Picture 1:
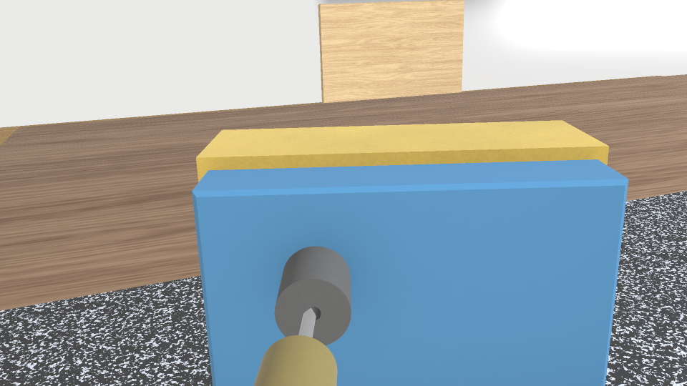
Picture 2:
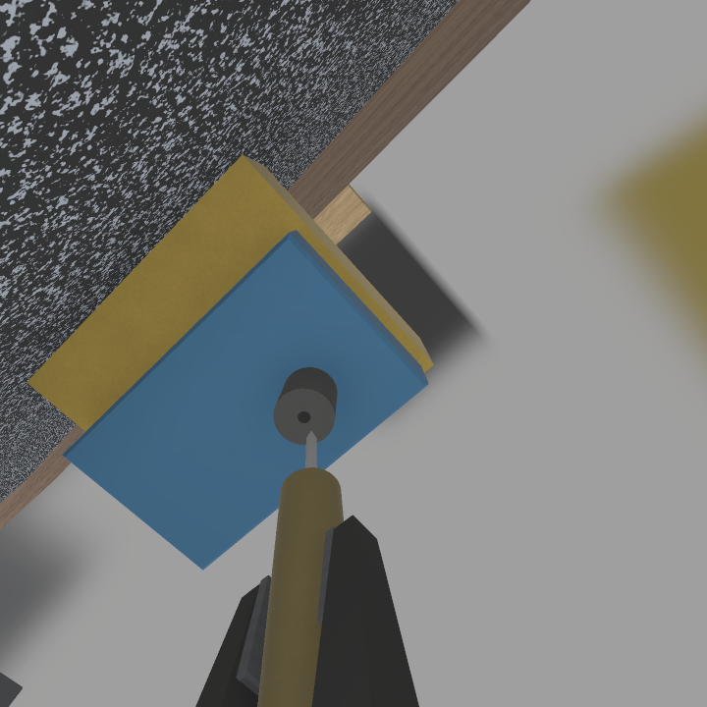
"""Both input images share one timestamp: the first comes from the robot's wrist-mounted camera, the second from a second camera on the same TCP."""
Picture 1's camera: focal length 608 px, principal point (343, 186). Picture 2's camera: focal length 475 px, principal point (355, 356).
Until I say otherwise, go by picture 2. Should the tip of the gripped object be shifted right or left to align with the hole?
left

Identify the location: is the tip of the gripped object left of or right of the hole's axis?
right

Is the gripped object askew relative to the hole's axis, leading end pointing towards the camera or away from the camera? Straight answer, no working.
towards

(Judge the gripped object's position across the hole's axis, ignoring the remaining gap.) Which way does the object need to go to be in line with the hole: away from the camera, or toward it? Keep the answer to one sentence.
It needs to go toward the camera.

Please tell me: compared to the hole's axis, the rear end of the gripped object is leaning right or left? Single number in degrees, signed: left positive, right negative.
-5.4
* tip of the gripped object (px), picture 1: (310, 309)
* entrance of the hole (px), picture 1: (312, 313)
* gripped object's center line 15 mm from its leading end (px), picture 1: (303, 349)
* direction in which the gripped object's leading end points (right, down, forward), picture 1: [0.02, -0.20, 0.98]
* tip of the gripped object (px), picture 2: (311, 431)
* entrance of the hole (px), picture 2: (304, 417)
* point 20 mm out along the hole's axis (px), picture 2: (292, 463)
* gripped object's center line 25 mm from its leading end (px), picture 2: (310, 506)
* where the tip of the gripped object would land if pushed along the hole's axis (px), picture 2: (312, 425)
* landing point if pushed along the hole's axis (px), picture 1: (311, 300)

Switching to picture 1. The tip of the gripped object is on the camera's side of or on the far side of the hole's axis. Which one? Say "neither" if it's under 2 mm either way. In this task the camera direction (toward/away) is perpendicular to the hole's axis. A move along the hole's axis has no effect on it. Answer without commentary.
camera's side

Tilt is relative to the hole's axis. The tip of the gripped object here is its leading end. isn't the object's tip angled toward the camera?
no

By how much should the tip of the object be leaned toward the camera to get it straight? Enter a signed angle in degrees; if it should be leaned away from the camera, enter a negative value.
5.6°
